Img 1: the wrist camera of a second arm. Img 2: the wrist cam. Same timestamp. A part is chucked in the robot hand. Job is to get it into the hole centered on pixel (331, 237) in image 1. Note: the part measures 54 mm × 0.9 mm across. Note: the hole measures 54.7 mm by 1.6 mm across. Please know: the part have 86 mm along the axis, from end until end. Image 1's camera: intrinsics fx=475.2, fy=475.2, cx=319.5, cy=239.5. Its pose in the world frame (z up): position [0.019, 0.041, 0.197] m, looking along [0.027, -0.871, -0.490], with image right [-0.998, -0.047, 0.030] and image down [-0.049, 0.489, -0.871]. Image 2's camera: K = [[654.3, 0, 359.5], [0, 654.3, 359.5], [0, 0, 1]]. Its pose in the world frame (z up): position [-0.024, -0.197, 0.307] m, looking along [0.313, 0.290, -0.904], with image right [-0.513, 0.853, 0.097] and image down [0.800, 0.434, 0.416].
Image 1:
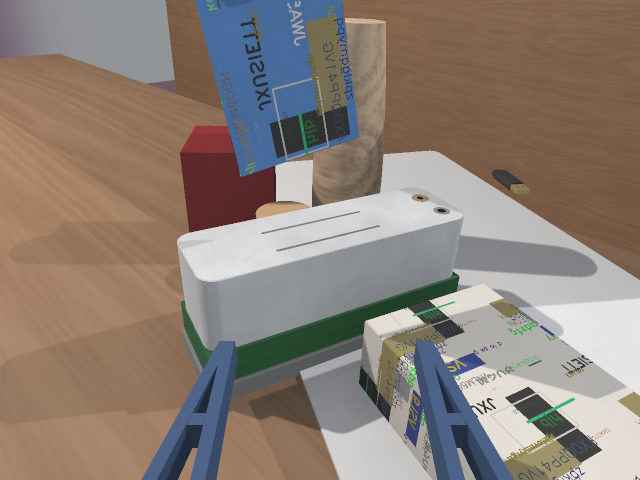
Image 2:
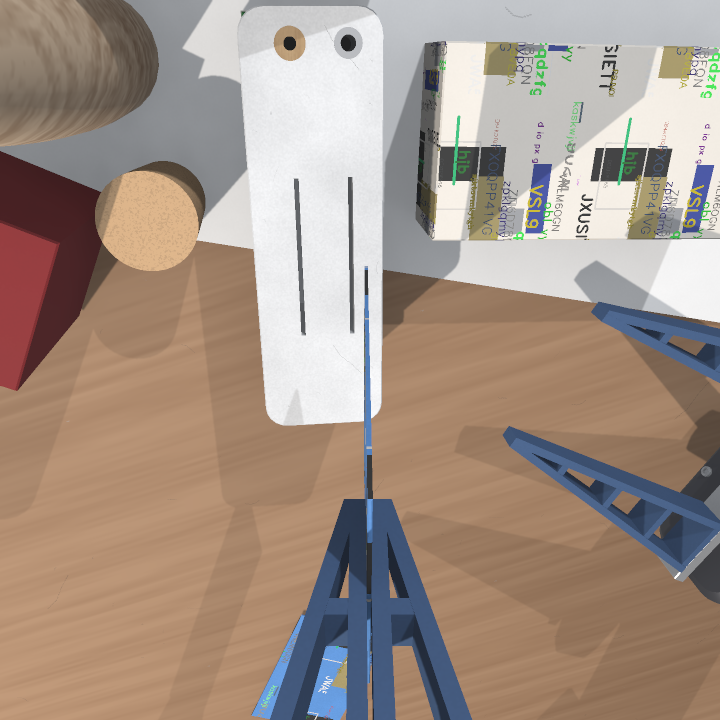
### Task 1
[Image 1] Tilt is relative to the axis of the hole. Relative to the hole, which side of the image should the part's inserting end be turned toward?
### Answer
Left
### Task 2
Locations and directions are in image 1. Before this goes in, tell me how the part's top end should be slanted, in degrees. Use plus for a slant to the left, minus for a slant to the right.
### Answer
-11°
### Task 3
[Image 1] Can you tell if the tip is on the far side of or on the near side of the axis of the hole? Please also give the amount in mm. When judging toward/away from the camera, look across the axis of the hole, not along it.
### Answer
near side, 7.9 mm
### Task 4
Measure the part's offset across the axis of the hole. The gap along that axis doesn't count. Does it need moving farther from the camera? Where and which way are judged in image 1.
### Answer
Yes.
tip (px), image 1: (302, 156)
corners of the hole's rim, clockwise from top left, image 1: (277, 249), (377, 225), (379, 226), (279, 251)
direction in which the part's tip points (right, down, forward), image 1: [0.16, 0.86, 0.48]
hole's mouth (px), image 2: (351, 259)
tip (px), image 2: (365, 349)
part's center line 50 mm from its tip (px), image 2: (367, 467)
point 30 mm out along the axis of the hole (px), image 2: (359, 286)
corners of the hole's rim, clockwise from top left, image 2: (347, 179), (352, 179), (354, 331), (350, 331)
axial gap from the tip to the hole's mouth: 41.5 mm
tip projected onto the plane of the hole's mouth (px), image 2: (353, 301)
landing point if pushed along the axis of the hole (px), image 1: (301, 245)
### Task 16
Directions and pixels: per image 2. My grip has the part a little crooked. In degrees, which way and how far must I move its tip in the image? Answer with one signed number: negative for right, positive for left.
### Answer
8°
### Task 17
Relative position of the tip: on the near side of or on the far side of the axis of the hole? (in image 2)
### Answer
far side
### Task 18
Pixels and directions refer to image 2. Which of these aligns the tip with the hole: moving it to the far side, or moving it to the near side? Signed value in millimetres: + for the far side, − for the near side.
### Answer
-15.0
